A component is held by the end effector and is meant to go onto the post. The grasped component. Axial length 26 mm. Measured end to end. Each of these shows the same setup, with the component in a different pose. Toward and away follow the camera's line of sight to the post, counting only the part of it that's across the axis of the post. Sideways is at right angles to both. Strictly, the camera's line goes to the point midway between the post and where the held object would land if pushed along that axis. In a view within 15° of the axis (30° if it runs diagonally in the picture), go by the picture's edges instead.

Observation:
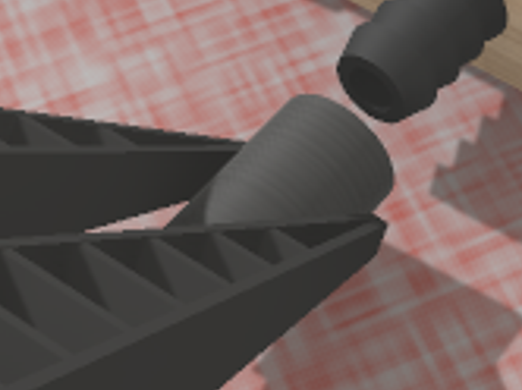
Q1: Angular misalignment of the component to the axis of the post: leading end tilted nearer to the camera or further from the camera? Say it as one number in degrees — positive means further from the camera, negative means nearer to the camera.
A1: +1

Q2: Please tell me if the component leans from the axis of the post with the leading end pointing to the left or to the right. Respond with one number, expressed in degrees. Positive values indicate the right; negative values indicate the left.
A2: -1

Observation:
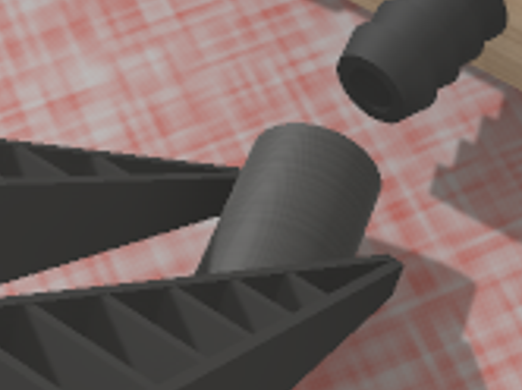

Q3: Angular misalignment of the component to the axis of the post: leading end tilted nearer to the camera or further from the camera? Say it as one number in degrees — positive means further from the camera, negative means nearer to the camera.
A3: +12

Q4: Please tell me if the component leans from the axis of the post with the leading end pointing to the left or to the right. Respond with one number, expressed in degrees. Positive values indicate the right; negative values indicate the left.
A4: -18

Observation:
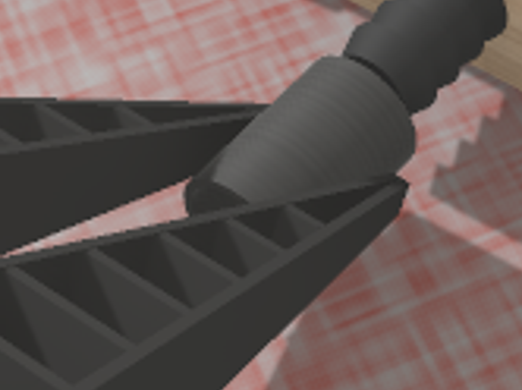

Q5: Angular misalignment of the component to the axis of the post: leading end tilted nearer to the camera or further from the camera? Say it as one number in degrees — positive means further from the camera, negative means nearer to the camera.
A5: 0

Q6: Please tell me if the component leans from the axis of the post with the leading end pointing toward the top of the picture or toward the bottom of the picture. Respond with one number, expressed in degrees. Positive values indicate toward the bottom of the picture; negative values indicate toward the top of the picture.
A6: 0

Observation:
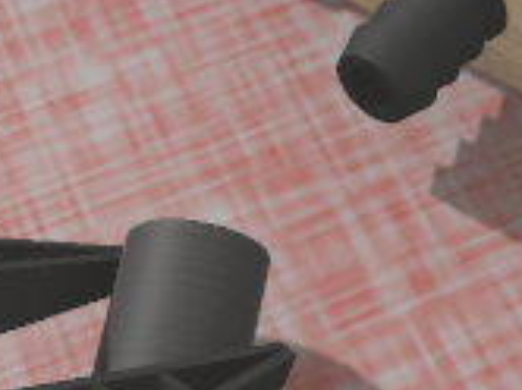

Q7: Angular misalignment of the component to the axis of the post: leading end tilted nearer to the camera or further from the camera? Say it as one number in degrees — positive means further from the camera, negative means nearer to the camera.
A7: +1

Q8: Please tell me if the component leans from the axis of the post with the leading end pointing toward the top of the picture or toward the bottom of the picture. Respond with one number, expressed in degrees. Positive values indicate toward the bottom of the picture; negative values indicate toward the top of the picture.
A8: -31

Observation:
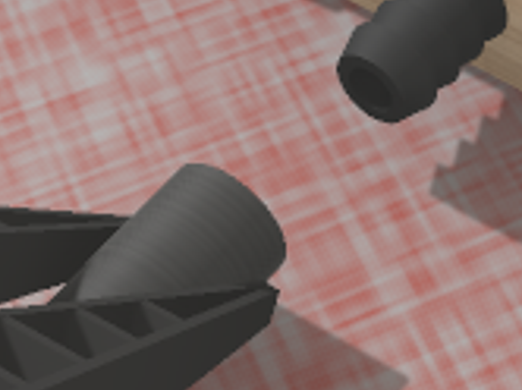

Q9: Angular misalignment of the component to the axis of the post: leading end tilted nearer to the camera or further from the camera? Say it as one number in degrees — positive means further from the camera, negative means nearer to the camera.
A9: +1

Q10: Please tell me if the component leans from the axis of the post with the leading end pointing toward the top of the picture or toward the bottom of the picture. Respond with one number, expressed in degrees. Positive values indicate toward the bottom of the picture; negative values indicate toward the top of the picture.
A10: -2

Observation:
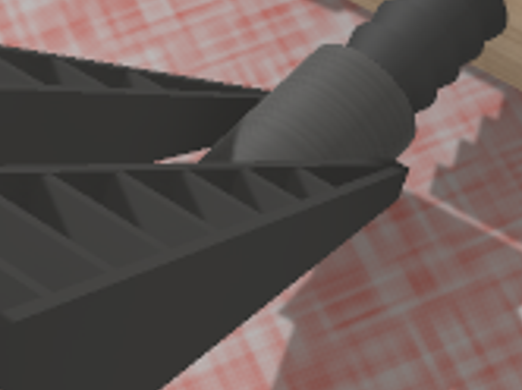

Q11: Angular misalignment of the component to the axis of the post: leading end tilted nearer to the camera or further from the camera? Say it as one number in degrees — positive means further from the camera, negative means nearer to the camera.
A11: 0

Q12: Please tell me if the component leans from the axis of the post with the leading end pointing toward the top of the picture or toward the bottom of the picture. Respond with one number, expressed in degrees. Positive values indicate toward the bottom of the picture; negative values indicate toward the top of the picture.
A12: 0

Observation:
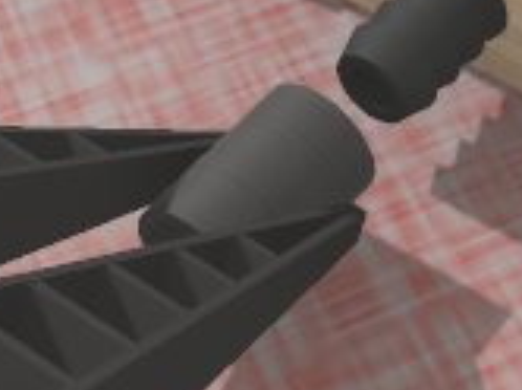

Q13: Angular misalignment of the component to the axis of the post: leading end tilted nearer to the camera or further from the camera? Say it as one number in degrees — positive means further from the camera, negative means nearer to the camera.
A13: 0

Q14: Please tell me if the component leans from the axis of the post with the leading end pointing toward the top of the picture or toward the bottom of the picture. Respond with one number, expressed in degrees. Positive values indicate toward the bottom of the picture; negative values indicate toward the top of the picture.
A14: 0

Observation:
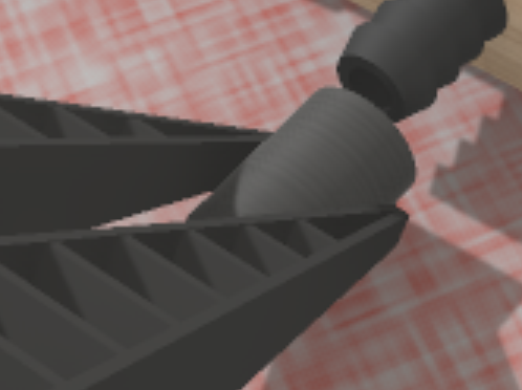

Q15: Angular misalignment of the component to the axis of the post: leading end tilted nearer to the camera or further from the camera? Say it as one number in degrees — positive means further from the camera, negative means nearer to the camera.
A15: 0

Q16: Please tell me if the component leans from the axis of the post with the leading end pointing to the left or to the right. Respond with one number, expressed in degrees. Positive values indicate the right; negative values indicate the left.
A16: 0
